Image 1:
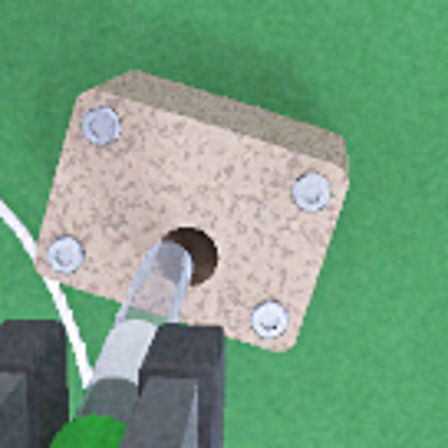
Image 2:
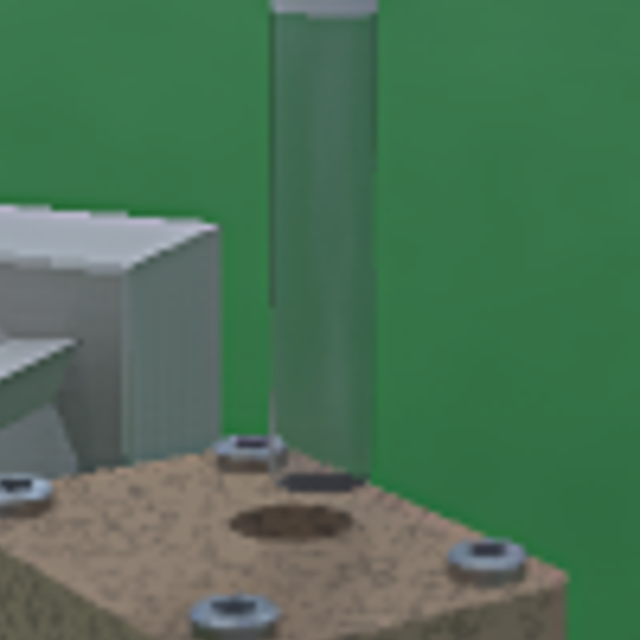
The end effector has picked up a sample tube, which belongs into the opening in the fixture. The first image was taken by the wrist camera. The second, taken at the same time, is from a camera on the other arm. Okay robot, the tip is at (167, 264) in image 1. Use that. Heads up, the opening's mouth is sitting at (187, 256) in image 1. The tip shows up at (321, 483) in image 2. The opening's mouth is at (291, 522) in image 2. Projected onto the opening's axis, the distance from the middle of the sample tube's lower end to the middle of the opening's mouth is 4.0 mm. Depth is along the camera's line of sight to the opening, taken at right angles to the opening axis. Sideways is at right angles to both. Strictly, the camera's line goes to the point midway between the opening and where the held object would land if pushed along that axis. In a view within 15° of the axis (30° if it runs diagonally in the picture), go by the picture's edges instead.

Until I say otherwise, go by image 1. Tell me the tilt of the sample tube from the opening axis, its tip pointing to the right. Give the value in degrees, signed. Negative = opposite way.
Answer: -3.0

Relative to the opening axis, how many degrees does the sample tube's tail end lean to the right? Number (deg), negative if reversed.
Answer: 3.0

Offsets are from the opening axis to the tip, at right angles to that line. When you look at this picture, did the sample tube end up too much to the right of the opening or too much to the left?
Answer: left

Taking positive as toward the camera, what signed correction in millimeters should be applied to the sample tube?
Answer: +1.8 mm

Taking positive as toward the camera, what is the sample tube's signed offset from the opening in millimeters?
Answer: -1.8 mm

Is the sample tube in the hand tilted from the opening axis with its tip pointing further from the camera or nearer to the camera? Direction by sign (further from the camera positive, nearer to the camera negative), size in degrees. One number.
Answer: -1.3
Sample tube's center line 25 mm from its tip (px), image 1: (149, 313)
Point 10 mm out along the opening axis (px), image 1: (179, 271)
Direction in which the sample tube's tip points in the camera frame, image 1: [0.00, -0.37, 0.93]
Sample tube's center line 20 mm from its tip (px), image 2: (323, 249)
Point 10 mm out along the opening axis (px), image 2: (291, 409)
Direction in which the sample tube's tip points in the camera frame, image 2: [-0.03, 0.99, 0.16]
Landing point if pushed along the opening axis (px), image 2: (321, 527)
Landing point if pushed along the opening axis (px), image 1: (171, 259)
